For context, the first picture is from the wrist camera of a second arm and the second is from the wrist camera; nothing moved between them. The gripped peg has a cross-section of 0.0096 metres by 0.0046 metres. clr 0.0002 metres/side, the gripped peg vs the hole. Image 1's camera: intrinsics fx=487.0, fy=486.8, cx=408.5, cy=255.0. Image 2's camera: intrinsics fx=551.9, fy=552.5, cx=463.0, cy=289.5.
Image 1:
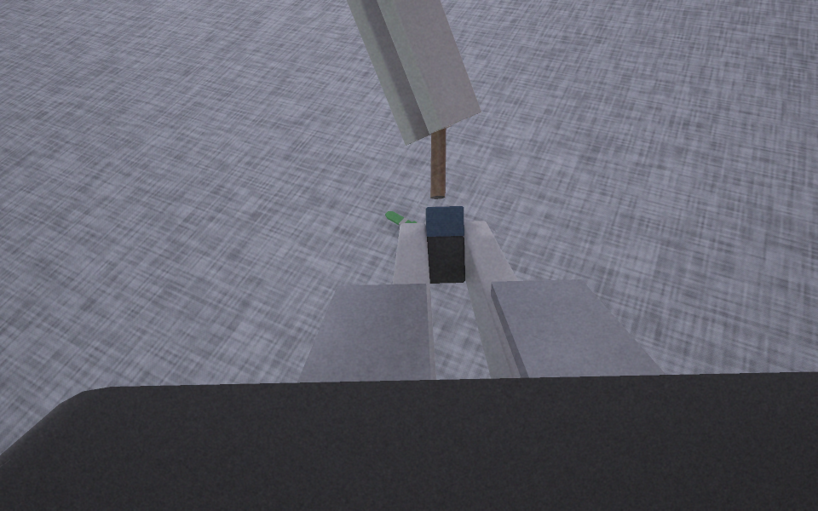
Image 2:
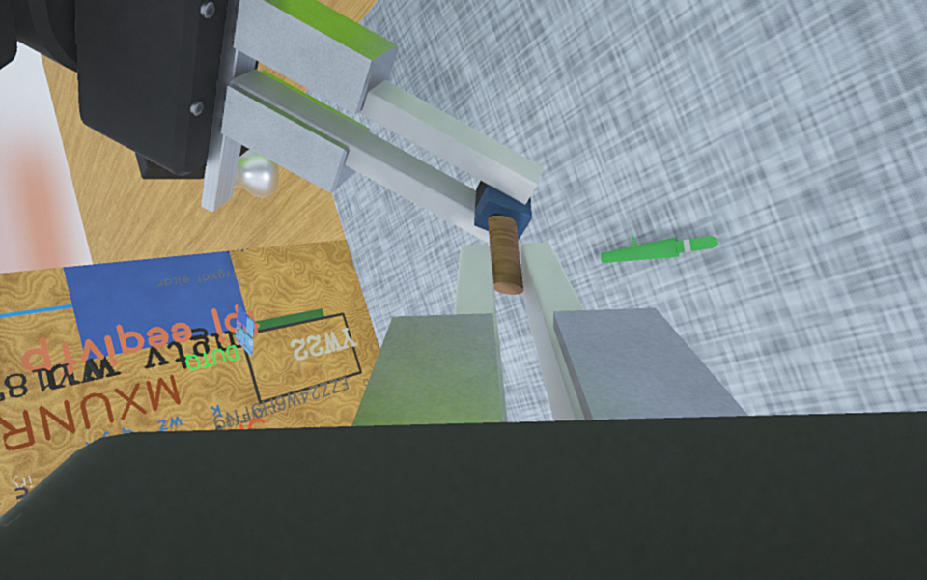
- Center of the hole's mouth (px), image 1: (443, 207)
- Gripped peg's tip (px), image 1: (437, 197)
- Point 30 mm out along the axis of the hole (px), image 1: (441, 113)
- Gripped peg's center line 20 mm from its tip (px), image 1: (438, 135)
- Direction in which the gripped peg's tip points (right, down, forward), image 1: [-0.01, 1.00, 0.00]
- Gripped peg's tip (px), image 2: (502, 221)
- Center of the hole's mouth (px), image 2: (502, 221)
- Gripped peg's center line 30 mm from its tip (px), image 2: (507, 285)
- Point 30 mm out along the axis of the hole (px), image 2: (503, 279)
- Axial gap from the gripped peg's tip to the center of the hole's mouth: 3.1 mm
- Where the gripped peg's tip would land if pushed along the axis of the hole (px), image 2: (502, 216)
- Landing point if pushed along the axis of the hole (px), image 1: (438, 207)
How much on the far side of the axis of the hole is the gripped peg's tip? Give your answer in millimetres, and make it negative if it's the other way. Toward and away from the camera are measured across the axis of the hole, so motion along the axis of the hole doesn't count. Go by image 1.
-1.3
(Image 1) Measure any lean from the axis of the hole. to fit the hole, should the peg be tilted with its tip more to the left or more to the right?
right
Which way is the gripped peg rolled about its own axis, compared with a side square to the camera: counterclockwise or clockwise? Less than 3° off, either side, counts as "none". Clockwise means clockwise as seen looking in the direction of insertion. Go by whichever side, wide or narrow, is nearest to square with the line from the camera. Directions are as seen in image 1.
Counterclockwise
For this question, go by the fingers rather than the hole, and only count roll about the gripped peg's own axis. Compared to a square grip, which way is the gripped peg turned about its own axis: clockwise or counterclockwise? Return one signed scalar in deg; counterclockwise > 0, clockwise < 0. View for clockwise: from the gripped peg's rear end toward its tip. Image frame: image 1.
-17
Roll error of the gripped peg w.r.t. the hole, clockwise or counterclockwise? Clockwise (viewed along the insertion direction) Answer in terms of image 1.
Counterclockwise
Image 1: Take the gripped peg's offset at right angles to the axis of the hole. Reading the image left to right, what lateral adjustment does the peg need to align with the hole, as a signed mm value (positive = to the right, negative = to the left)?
+1.8 mm
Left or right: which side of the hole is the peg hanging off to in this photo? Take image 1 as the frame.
left
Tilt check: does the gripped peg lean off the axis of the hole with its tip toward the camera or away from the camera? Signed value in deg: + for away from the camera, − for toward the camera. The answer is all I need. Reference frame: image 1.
-4
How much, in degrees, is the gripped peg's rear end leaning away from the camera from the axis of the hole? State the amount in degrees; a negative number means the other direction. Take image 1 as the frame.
4
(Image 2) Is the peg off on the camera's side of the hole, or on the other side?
the camera's side
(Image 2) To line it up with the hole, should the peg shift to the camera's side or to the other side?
the other side
